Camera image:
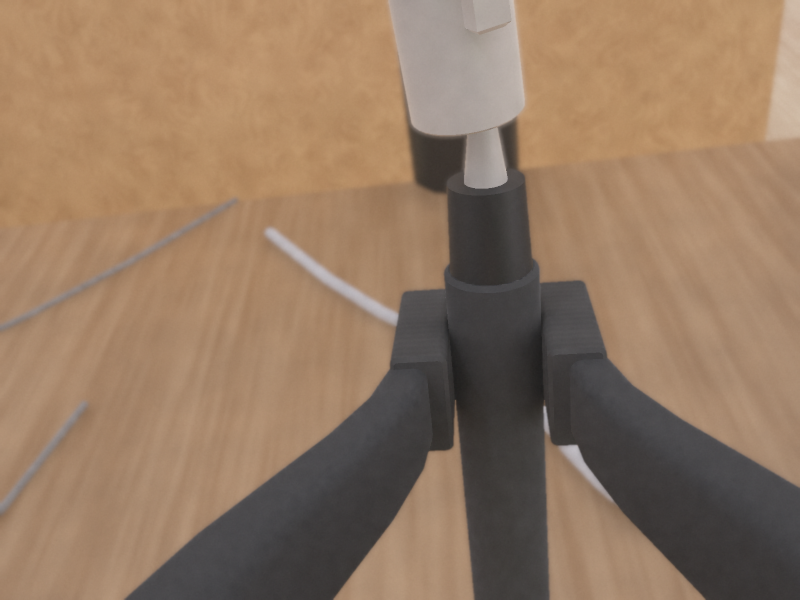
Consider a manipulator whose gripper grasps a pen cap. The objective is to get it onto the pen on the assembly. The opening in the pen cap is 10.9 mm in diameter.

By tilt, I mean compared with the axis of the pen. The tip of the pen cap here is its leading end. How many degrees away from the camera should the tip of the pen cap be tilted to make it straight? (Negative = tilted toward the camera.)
-4.7°

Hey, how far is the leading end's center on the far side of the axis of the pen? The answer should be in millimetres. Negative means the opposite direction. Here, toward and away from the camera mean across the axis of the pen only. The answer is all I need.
-0.6

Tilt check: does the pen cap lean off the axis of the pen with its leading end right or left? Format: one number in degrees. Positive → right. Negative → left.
4.4

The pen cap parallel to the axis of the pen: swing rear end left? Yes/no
No

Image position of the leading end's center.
x=467, y=113

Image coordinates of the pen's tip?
x=481, y=117

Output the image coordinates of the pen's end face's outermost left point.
x=468, y=119

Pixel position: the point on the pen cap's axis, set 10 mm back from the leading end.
x=454, y=24

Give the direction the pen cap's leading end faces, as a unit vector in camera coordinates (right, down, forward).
[0.19, 0.82, 0.54]

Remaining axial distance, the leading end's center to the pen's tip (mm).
0.8 mm

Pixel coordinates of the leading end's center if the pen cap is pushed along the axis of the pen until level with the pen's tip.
x=468, y=120
